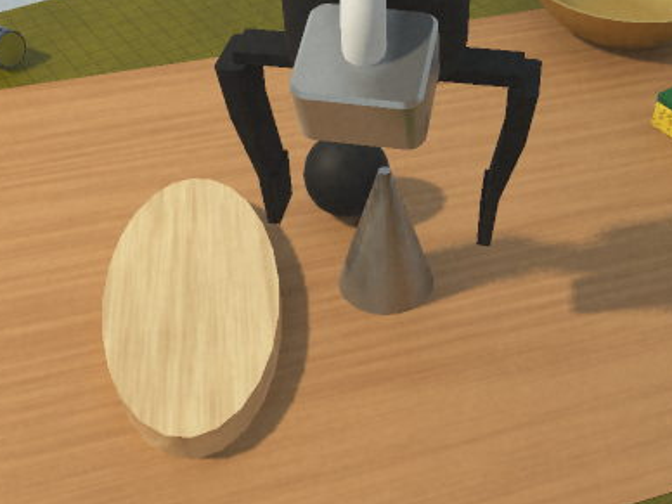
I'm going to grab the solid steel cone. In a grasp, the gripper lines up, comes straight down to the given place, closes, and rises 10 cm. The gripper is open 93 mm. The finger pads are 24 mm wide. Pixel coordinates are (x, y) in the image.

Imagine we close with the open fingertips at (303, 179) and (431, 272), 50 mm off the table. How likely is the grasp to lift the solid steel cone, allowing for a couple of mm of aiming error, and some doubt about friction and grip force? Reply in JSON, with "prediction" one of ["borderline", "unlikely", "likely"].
{"prediction": "borderline"}
